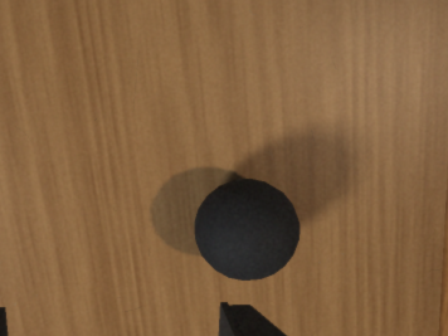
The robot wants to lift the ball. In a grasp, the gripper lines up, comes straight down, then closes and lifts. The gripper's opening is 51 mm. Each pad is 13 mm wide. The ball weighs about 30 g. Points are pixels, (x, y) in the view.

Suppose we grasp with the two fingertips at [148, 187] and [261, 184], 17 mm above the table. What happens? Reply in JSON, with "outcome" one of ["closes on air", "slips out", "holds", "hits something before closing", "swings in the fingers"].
{"outcome": "hits something before closing"}
